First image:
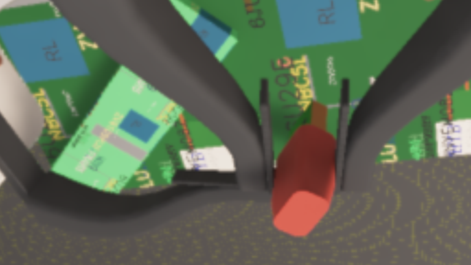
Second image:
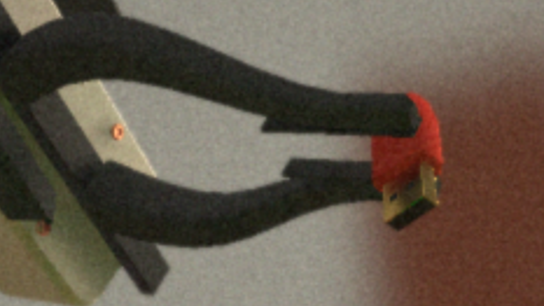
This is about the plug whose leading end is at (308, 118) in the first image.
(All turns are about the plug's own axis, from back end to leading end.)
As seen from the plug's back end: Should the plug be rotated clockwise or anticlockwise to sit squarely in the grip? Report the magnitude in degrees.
29 degrees anticlockwise

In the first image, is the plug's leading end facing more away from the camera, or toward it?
away

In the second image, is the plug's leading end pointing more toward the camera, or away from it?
toward

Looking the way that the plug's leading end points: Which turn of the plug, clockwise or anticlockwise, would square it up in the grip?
anticlockwise

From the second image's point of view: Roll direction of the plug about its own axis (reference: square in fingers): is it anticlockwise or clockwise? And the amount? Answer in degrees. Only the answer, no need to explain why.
29 degrees anticlockwise

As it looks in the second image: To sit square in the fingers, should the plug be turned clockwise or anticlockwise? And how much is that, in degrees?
29 degrees clockwise
